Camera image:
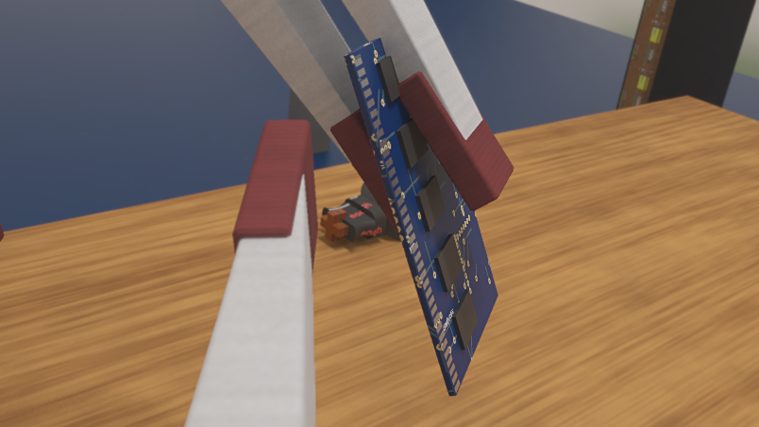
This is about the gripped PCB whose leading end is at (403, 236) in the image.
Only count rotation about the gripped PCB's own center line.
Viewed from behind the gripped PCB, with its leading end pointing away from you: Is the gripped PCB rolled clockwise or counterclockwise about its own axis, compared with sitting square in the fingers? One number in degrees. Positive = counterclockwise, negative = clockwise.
17
